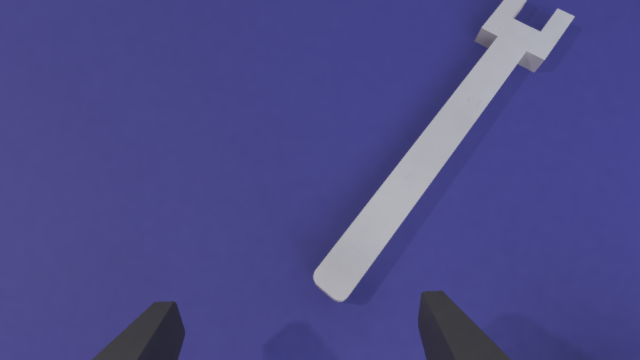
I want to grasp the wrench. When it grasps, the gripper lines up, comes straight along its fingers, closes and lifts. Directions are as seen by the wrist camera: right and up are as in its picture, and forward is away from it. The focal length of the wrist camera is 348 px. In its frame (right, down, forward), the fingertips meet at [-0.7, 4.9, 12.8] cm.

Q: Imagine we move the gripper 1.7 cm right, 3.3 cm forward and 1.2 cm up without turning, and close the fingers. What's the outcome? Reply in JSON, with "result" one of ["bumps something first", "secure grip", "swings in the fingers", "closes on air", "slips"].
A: {"result": "slips"}

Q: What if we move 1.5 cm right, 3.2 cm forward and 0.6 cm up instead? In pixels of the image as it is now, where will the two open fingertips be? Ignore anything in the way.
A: [241, 276] and [432, 269]

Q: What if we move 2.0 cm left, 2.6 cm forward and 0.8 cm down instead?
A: [160, 311] and [358, 304]
